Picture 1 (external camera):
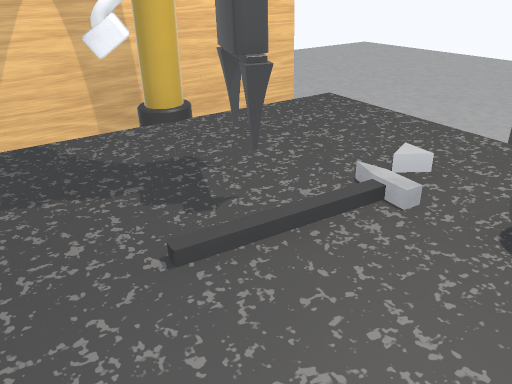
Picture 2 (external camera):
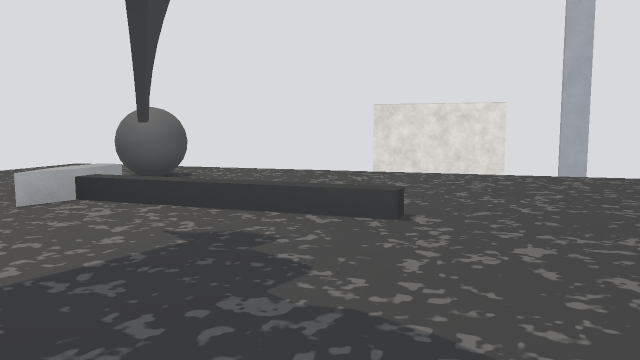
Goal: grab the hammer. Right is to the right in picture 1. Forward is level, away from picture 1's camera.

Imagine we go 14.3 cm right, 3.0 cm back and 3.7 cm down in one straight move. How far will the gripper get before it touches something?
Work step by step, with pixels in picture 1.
Path of the gripper's tip: (244, 137) to (382, 177)
Height above the table: 5.2 cm to 1.5 cm
After 14.1 cm, a finger hits the hammer at (397, 185).
Answer: About 14.1 cm
